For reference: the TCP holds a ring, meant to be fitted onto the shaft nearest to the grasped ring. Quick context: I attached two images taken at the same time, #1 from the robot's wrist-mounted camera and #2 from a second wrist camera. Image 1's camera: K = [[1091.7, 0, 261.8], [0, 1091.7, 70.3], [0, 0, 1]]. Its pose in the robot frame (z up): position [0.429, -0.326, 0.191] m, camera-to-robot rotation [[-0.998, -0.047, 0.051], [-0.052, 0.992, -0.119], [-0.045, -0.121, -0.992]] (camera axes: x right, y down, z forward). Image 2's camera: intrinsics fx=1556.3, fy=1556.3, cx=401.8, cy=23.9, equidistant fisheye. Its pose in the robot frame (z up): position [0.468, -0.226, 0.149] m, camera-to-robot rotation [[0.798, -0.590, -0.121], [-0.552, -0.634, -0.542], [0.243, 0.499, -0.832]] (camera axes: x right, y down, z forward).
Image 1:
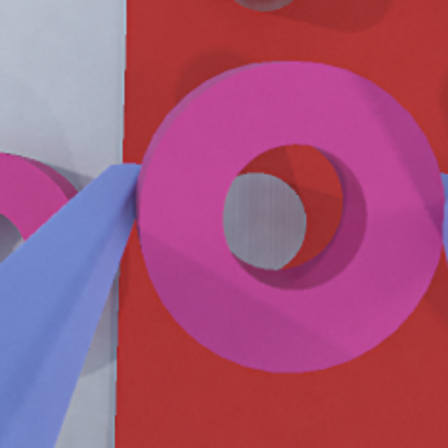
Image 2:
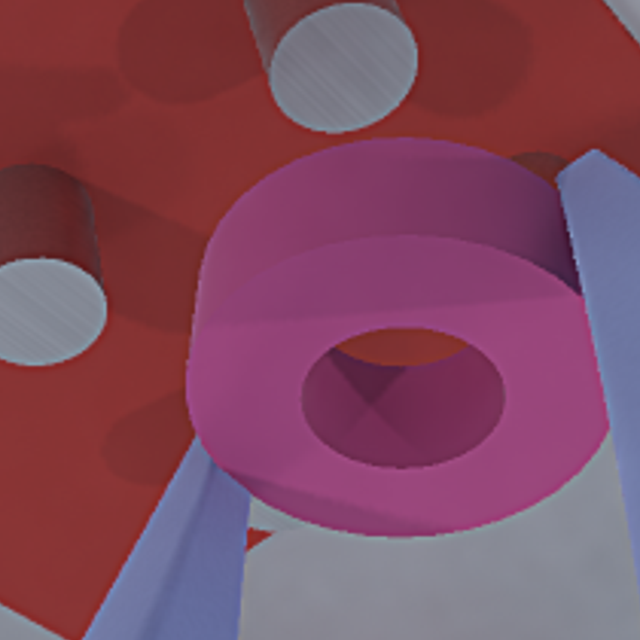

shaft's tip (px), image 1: (255, 223)
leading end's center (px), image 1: (277, 203)
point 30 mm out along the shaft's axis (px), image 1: (244, 227)
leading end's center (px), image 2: (401, 298)
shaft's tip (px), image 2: (344, 69)
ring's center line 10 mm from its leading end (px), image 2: (402, 369)
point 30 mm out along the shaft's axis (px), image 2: (409, 228)
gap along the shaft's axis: 33.7 mm
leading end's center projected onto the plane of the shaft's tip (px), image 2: (330, 112)
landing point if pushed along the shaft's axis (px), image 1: (283, 203)
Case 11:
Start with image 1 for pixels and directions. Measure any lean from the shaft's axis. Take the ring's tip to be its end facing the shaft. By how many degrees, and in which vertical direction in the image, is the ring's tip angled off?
7° up
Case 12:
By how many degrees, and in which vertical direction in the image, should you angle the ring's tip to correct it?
7° down
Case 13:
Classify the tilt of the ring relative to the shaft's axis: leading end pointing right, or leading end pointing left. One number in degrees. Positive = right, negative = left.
-11
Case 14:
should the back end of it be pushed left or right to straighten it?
left
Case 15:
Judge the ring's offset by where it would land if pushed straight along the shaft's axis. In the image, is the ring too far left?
No
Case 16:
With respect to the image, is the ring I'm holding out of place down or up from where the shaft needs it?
up
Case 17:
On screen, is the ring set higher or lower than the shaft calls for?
higher
